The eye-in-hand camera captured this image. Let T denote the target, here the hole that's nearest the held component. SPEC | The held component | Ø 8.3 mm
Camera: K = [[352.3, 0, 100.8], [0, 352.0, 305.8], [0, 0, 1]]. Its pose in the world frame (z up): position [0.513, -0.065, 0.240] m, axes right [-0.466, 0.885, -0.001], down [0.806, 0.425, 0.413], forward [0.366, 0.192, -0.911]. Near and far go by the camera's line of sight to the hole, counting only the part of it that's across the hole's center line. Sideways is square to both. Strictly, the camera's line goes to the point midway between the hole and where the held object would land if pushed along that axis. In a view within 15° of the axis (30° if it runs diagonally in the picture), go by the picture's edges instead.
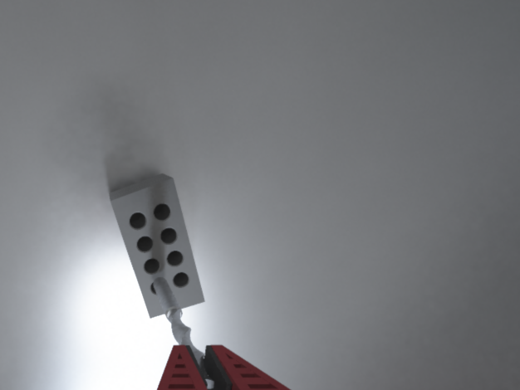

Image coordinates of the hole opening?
[158, 287]
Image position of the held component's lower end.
[159, 283]
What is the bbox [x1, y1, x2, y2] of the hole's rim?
[150, 280, 166, 294]
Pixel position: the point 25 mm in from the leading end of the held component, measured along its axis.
[167, 298]
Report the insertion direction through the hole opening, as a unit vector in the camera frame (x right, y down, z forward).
[0.00, -0.41, 0.91]
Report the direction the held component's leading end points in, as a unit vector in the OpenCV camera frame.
[0.00, -0.40, 0.92]
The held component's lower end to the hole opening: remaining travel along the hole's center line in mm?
5 mm
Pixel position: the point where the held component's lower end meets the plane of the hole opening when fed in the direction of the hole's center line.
[158, 280]
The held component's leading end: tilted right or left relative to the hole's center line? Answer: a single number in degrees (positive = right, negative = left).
0
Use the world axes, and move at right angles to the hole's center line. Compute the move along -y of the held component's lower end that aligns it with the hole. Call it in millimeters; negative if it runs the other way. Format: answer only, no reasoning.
-2
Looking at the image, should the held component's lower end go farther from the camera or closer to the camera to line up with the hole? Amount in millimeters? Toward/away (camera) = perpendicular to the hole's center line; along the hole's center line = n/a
4 mm farther
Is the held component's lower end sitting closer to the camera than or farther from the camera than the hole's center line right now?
closer
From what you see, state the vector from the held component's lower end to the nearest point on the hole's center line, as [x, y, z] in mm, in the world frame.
[4.0, 2.3, 0.0]
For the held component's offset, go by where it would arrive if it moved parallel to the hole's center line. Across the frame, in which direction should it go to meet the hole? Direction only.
left
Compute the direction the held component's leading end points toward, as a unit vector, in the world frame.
[0.02, 0.01, -1.00]
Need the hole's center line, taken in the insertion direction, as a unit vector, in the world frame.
[0.00, 0.00, -1.00]
